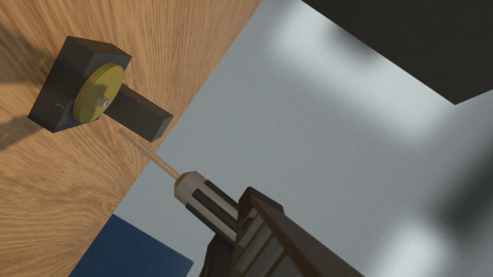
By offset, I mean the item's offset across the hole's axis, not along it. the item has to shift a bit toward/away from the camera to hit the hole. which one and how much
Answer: away, 24 mm
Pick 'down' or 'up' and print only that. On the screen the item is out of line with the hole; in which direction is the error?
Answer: down
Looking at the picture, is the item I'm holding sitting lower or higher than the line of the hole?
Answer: lower
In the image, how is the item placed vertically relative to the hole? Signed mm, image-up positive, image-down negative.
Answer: -7 mm
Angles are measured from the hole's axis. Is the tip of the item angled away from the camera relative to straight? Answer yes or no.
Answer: yes
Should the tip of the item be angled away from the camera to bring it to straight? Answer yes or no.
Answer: no
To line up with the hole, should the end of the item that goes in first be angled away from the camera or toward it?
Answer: toward
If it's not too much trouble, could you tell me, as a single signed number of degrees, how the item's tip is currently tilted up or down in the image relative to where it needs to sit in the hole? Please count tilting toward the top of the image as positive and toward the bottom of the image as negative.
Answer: +6°
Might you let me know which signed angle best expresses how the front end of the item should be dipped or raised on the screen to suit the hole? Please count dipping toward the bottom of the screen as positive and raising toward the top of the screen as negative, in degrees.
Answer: +6°
